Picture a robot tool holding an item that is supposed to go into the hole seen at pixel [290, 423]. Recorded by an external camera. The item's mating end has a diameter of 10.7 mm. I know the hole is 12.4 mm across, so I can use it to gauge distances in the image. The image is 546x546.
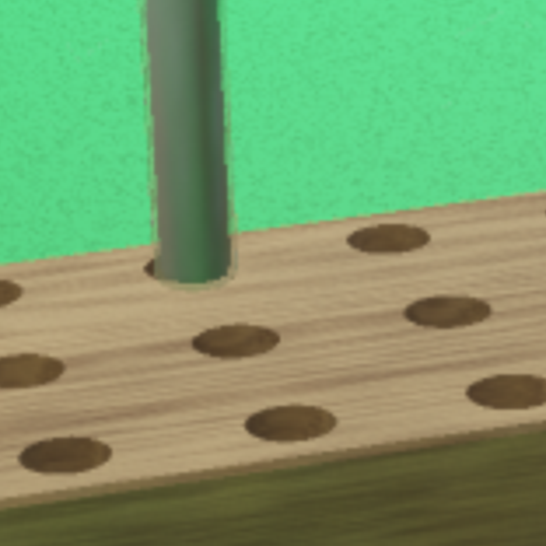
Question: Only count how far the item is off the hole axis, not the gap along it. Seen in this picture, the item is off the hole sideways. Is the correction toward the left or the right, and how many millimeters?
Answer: Toward the right, 11.3 mm

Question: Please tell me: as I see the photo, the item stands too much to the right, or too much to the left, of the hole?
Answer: Too much to the left

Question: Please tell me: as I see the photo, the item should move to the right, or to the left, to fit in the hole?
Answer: To the right

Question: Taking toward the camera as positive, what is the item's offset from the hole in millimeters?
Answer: 7.8 mm

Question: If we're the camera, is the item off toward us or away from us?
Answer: toward us

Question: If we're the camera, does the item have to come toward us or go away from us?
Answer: away from us
